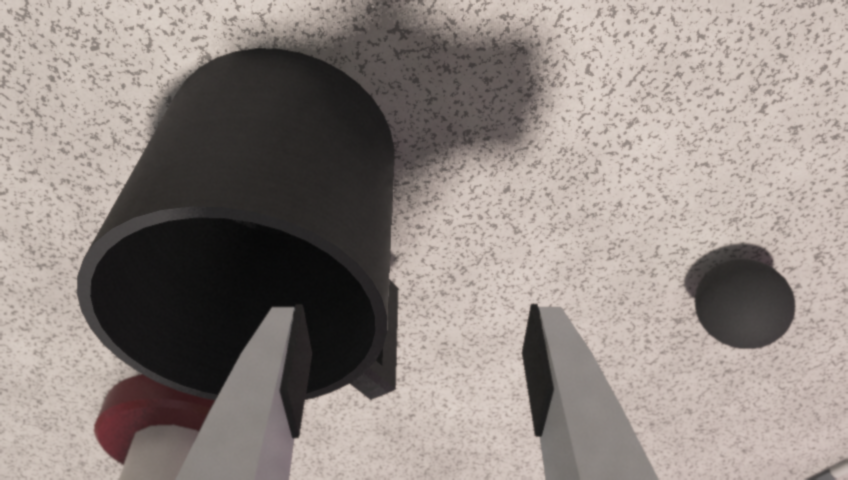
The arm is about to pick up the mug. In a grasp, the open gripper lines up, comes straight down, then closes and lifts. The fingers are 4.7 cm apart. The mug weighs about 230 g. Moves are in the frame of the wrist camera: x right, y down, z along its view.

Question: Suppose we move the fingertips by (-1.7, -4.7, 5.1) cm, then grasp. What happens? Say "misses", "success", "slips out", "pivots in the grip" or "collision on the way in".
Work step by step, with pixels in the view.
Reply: Open fingertips: (284, 146) and (442, 146)
Their height above the table: 4.6 cm
Way in: a finger hits the mug at (250, 212).
Answer: collision on the way in

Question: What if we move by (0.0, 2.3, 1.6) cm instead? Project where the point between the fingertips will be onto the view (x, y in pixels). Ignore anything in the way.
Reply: (417, 413)

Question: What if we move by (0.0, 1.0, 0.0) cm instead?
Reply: (416, 374)

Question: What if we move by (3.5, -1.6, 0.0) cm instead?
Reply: (577, 254)

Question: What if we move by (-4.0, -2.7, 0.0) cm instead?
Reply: (229, 201)

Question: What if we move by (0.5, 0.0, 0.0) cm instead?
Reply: (439, 328)

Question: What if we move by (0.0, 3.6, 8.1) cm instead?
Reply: (419, 400)
